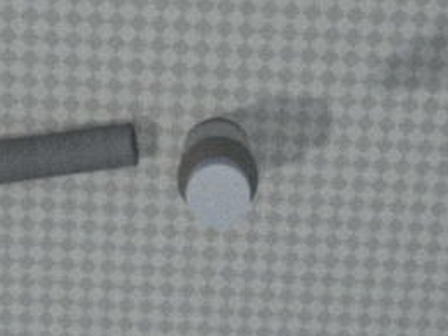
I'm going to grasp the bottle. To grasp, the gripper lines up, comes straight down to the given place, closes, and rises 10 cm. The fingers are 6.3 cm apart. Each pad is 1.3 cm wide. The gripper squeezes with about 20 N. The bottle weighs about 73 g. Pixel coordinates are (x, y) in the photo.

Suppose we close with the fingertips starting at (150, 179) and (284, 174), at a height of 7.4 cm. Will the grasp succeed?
Yes.
